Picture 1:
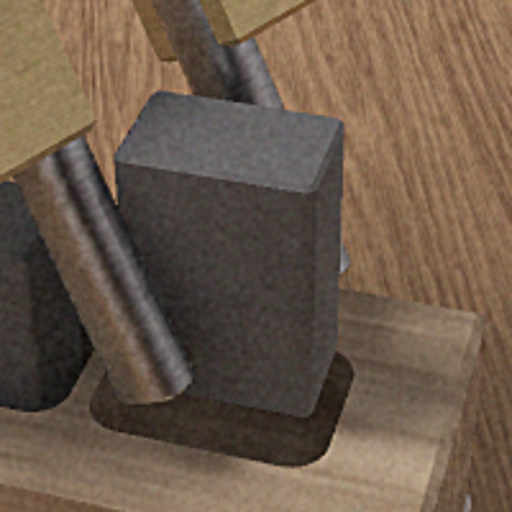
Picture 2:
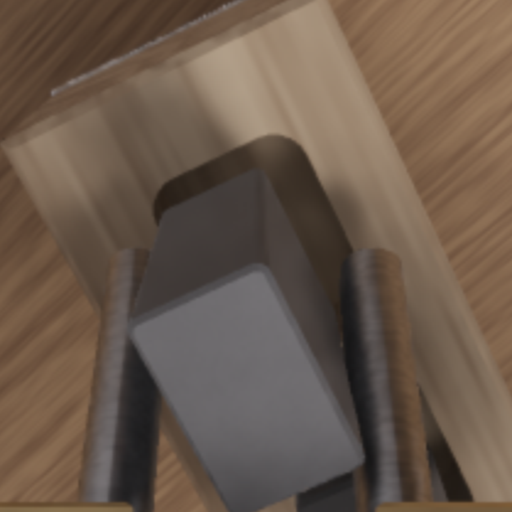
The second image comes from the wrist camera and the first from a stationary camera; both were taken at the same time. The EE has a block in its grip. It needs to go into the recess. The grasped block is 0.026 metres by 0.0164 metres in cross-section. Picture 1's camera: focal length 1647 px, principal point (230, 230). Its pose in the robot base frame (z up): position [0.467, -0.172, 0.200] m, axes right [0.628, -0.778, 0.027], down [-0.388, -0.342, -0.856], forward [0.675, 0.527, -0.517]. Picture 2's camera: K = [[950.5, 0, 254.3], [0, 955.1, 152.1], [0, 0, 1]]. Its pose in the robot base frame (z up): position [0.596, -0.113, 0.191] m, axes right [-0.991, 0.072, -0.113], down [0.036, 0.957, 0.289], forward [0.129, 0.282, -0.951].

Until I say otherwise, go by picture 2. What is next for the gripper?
It's lined up and straight, so slide it straight in.

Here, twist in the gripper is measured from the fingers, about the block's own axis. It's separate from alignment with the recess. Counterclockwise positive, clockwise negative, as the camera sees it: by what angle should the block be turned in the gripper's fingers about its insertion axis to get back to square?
-26°

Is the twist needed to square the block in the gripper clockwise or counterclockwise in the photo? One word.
clockwise

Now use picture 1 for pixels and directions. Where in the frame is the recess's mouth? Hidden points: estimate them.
(223, 388)

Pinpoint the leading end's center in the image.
(234, 364)

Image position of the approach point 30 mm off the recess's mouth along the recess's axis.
(220, 218)

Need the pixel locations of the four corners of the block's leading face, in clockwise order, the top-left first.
(167, 314), (333, 346), (306, 418), (132, 383)

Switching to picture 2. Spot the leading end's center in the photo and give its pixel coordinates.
(249, 266)

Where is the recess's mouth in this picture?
(266, 258)

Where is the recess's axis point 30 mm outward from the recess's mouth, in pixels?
(268, 348)

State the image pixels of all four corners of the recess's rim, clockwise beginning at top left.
(140, 193), (291, 121), (388, 321), (243, 386)

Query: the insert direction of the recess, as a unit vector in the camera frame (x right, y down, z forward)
[0.00, -0.24, 0.97]

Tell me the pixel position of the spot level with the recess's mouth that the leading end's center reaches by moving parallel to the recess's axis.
(250, 259)

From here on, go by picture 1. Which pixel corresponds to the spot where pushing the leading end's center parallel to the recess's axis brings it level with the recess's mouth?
(234, 379)

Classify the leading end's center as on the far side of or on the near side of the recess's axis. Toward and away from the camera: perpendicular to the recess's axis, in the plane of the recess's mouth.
Far side

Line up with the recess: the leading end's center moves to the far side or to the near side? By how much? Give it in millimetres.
Near side, 1.8 mm
